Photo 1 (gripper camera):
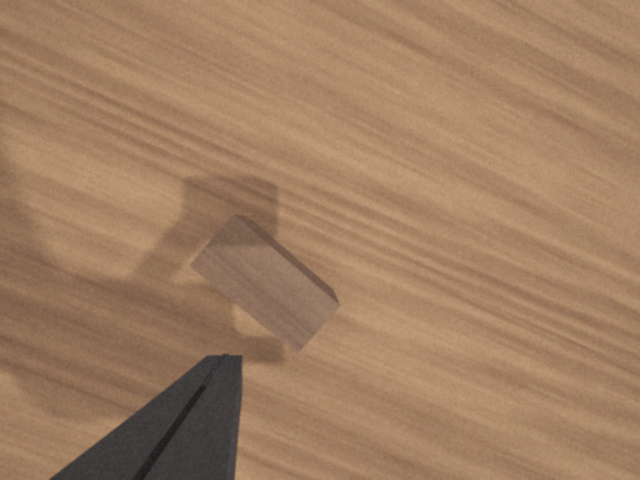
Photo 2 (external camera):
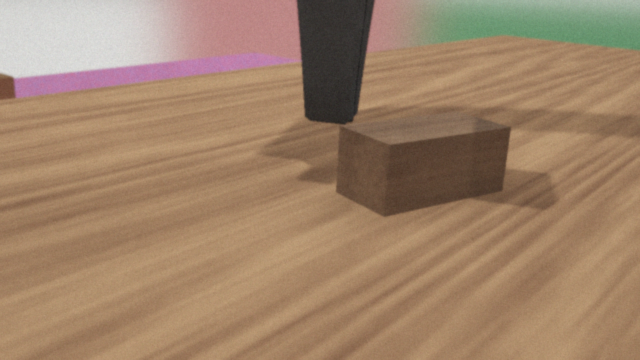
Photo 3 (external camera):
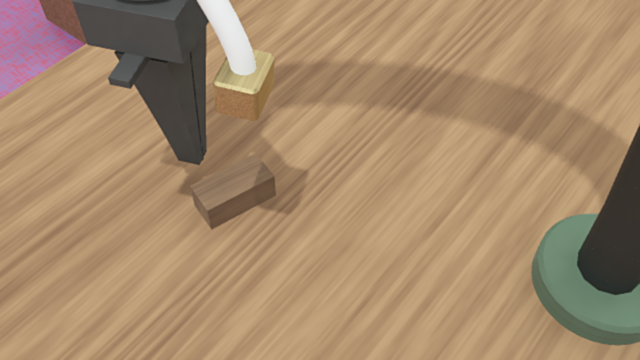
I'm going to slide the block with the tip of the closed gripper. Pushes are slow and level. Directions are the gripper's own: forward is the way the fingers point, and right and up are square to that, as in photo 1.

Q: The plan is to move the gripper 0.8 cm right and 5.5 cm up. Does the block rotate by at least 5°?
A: Yes

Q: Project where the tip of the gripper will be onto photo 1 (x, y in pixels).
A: (246, 239)
